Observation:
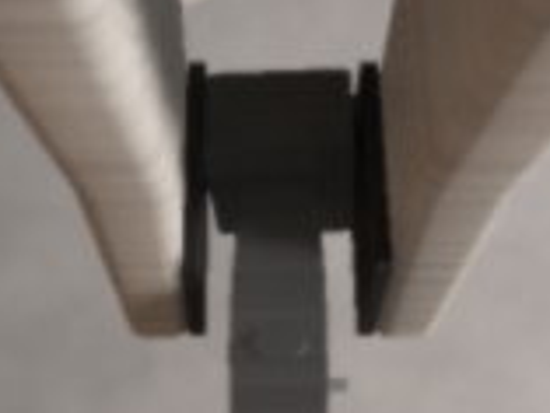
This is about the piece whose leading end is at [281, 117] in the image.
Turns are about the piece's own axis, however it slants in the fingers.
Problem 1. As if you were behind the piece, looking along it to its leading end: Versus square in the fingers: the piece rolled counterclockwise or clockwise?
Counterclockwise

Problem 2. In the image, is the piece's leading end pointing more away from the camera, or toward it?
Away
